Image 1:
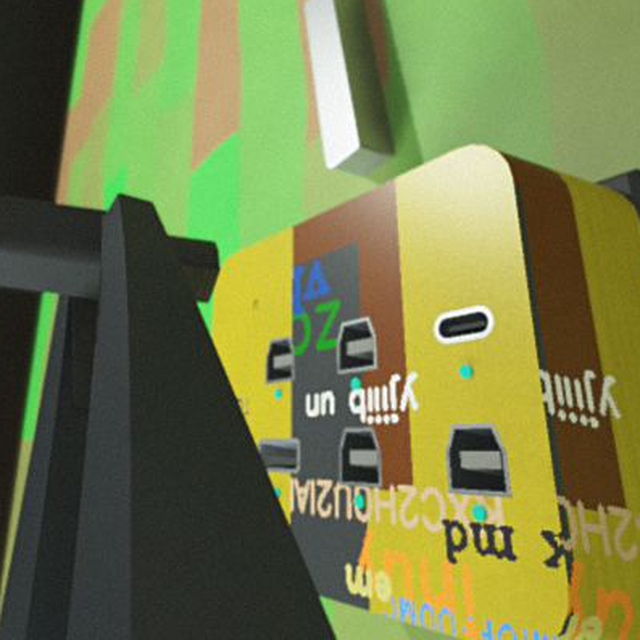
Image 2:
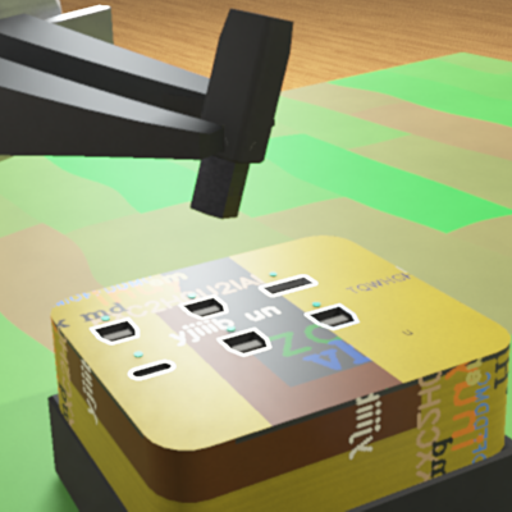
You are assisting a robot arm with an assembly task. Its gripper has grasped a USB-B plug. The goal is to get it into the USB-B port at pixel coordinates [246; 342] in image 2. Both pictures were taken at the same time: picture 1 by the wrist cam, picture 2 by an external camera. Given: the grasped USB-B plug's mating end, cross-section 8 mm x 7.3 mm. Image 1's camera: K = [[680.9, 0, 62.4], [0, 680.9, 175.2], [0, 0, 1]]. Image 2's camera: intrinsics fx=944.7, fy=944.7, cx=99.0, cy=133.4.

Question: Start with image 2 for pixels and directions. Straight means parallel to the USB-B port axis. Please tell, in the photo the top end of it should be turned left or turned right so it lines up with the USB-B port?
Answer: left
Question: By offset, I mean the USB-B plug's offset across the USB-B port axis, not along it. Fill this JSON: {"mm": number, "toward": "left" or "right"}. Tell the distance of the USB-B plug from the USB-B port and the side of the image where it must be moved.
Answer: {"mm": 5.5, "toward": "right"}
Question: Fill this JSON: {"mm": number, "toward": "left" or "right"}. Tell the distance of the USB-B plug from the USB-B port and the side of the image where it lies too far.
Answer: {"mm": 5.5, "toward": "left"}
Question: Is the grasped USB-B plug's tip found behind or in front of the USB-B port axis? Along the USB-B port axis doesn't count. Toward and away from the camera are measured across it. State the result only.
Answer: in front
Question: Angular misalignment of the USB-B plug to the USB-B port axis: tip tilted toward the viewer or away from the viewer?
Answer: toward
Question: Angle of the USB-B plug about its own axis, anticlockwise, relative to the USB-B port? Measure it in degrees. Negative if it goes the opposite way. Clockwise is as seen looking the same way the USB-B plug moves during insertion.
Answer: 25
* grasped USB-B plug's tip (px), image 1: (214, 269)
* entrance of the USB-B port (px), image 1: (355, 345)
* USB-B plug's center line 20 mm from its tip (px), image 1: (88, 252)
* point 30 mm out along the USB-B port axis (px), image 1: (206, 309)
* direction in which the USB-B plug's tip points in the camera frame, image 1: [0.99, 0.13, -0.04]
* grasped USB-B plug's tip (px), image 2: (215, 213)
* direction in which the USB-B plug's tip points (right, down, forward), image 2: [-0.20, 0.96, 0.17]
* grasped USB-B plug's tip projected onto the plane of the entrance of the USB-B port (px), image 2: (221, 361)
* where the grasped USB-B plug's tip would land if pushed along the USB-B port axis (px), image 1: (390, 315)
